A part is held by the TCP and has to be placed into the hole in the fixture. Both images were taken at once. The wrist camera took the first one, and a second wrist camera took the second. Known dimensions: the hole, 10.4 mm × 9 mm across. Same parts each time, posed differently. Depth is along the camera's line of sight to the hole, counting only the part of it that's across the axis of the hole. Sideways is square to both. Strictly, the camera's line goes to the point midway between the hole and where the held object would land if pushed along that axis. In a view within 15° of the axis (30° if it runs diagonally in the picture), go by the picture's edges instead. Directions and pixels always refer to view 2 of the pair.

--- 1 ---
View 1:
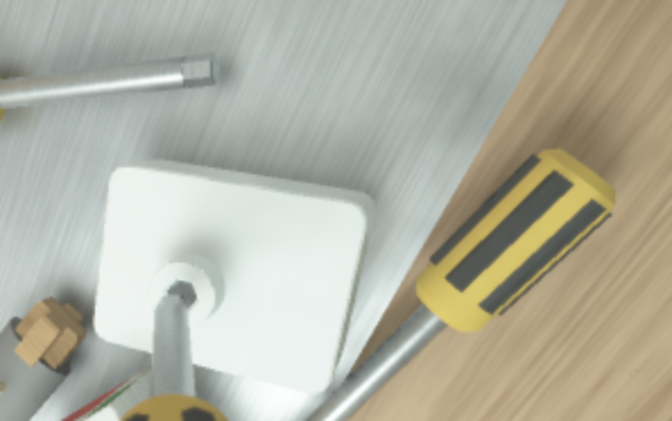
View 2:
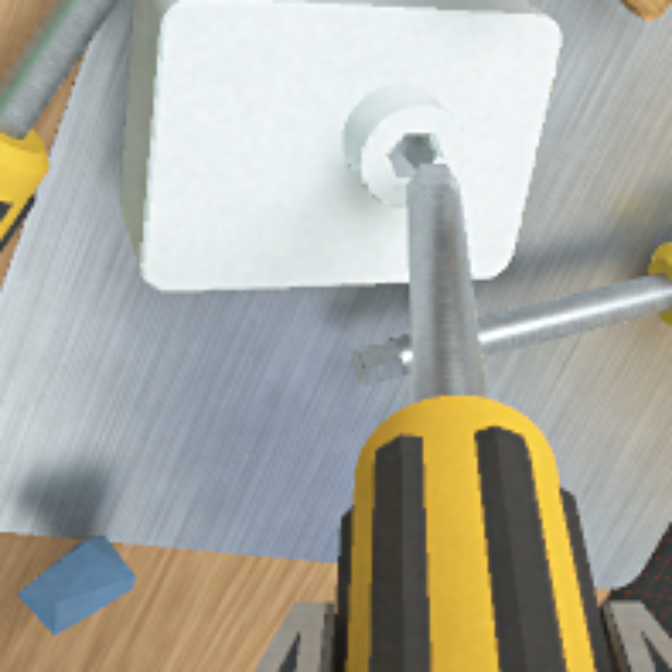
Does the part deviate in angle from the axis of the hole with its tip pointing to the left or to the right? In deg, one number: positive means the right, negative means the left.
14

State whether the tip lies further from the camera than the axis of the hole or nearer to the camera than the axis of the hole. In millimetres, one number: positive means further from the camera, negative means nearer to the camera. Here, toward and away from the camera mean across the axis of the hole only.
-1.6

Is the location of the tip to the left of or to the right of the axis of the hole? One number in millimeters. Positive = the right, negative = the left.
-0.4

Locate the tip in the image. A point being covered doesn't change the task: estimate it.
(433, 184)

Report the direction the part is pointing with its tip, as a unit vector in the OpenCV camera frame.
[0.00, -0.41, 0.91]

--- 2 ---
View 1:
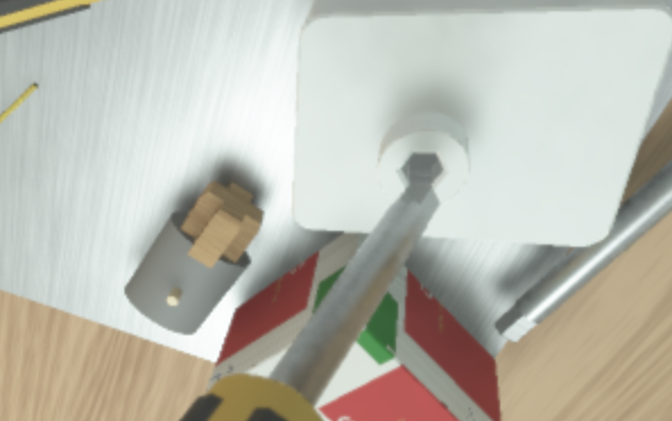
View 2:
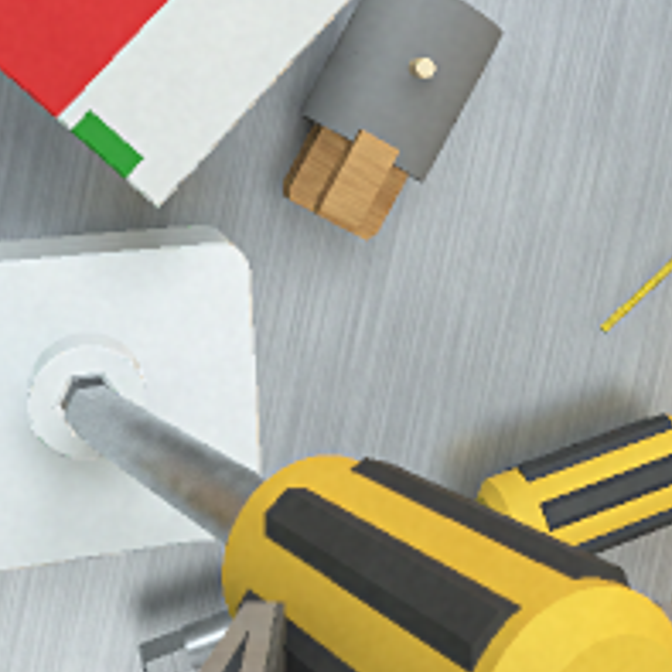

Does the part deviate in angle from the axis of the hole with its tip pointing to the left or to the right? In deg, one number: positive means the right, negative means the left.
-16

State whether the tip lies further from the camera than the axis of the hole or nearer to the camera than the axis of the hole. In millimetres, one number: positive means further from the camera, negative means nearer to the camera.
-2.0

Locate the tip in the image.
(90, 410)

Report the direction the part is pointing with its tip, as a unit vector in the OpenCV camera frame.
[-0.52, -0.04, 0.85]

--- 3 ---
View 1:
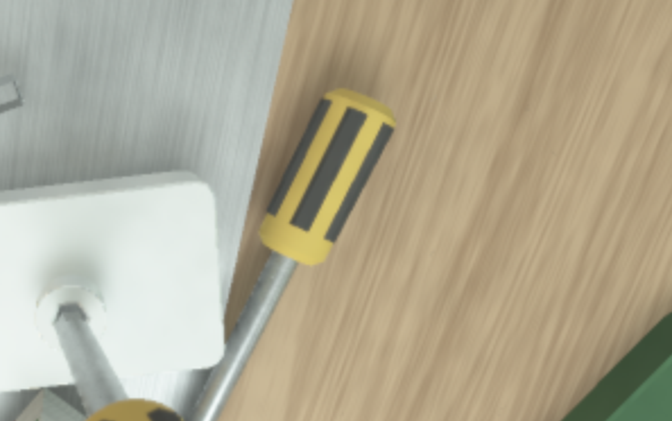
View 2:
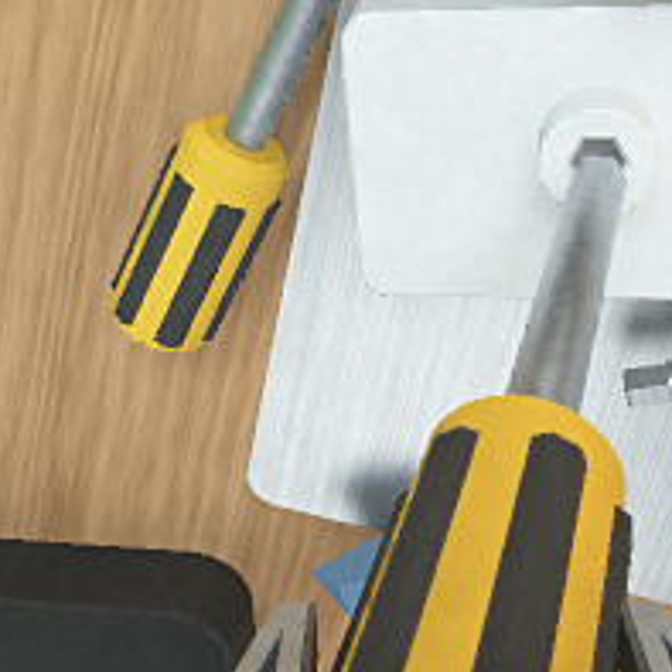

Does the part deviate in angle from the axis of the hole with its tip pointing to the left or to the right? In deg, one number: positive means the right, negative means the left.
8

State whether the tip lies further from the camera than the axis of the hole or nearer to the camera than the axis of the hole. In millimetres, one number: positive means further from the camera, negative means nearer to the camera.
0.0

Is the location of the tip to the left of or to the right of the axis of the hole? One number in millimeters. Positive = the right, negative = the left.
0.1

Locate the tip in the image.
(599, 176)

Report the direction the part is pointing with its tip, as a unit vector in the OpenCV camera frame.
[0.25, -0.42, 0.87]

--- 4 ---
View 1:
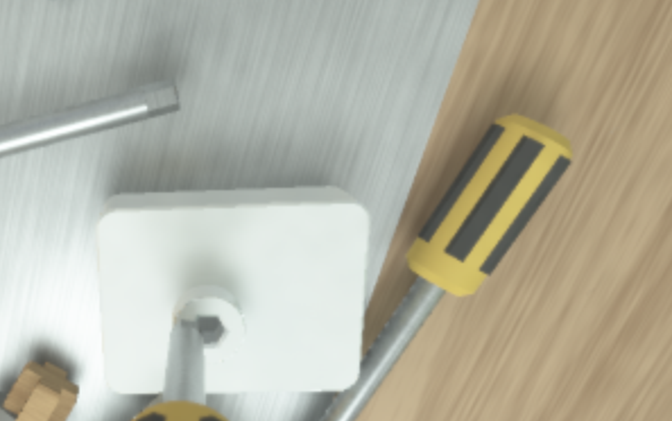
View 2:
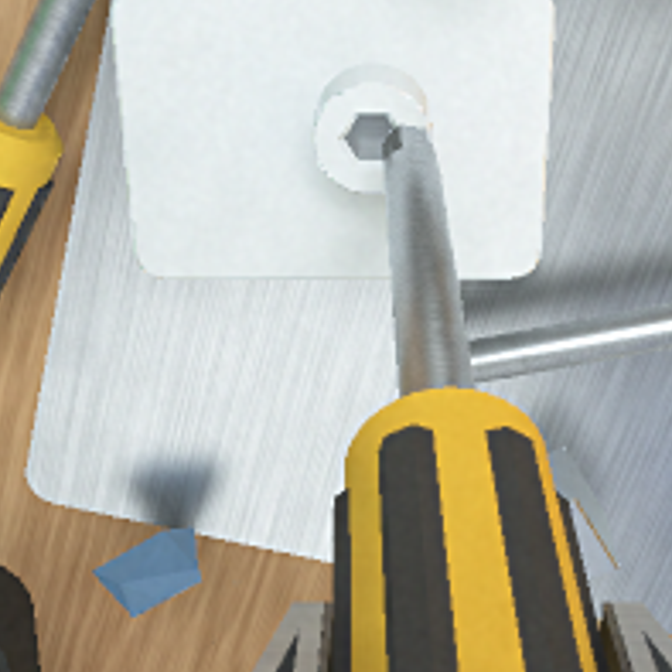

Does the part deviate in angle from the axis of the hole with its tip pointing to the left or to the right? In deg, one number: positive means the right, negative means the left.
-2

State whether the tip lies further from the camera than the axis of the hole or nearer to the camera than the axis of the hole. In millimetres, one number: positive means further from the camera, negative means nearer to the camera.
0.1

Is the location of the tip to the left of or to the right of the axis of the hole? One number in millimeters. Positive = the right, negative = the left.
6.7

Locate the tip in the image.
(408, 146)

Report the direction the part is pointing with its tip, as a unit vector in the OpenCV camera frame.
[-0.04, -0.47, 0.88]

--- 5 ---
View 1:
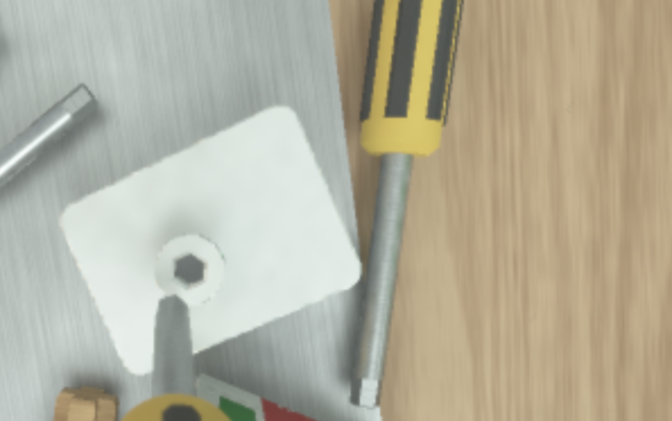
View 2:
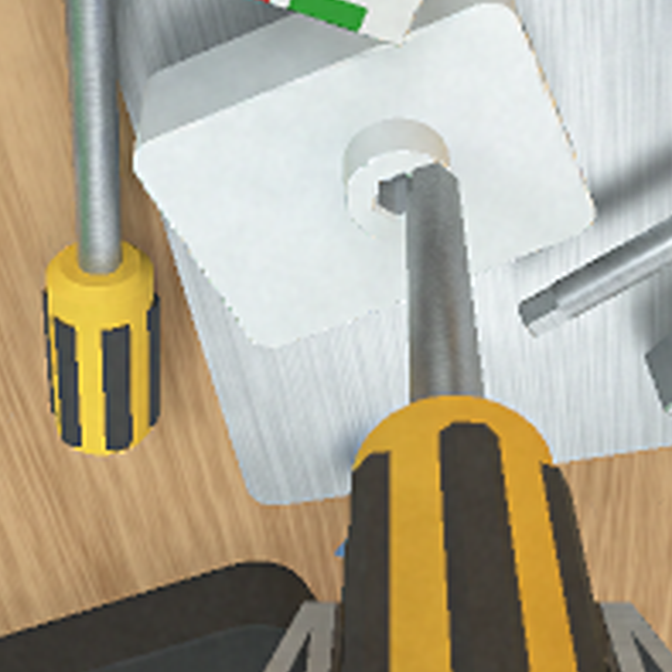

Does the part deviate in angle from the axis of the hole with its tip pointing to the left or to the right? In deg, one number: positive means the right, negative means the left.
3

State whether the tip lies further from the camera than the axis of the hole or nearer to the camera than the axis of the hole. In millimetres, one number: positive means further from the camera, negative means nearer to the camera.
-10.0

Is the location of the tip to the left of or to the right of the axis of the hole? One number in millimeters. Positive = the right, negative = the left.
6.2

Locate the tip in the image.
(431, 184)

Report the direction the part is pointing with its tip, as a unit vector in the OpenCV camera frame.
[0.00, -0.41, 0.91]
